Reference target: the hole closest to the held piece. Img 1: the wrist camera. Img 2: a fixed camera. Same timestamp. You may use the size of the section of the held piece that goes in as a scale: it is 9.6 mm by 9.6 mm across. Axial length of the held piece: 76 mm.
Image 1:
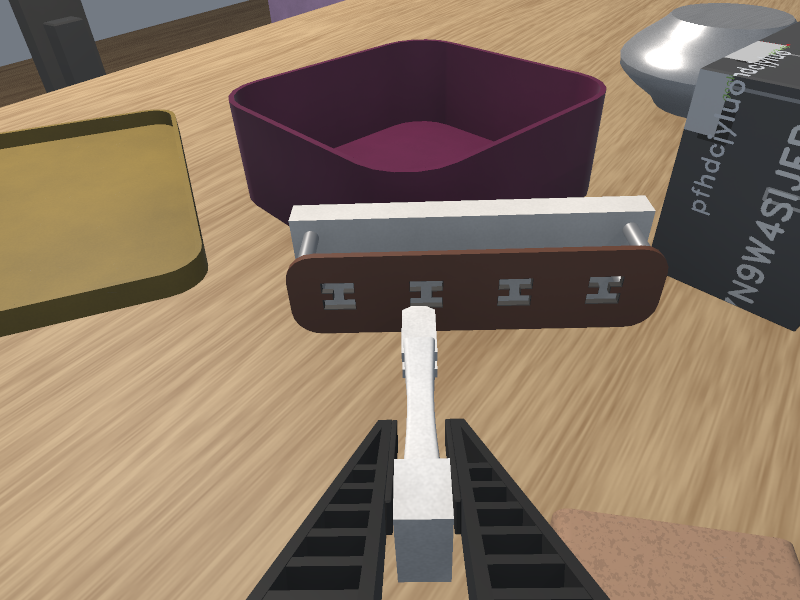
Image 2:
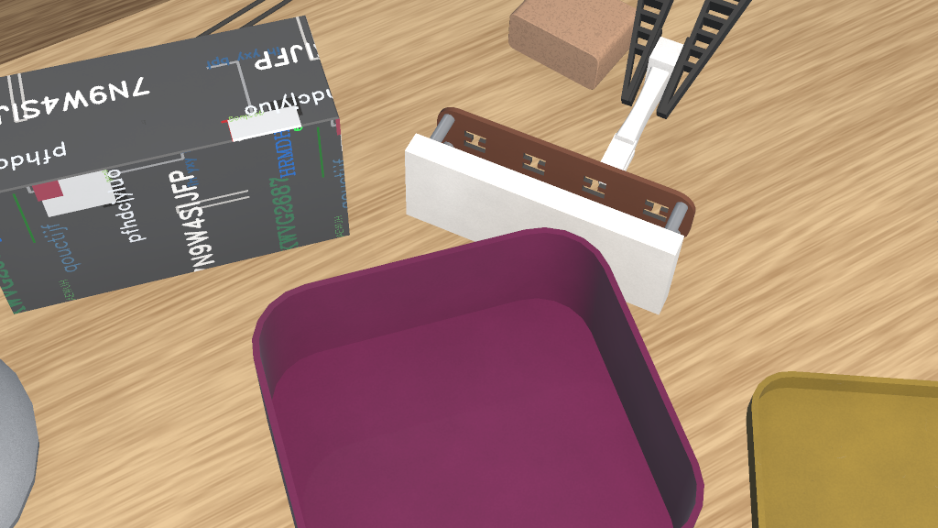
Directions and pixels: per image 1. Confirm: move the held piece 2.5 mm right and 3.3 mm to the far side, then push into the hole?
No. That move goes the wrong way. Move the held piece 2.5 mm right and 3.3 mm to the near side. Then push it straight in.
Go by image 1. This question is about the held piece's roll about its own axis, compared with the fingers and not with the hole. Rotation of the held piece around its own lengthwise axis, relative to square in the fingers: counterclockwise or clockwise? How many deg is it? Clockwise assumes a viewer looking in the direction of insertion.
0°
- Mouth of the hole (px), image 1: (426, 294)
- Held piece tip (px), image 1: (418, 311)
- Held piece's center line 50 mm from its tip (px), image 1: (421, 446)
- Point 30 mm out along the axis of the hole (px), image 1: (429, 364)
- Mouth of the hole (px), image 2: (596, 183)
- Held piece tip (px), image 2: (604, 183)
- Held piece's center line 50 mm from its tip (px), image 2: (647, 100)
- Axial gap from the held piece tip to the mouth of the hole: 4.0 mm
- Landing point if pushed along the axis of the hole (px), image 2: (600, 190)
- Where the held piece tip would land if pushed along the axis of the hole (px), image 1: (418, 303)
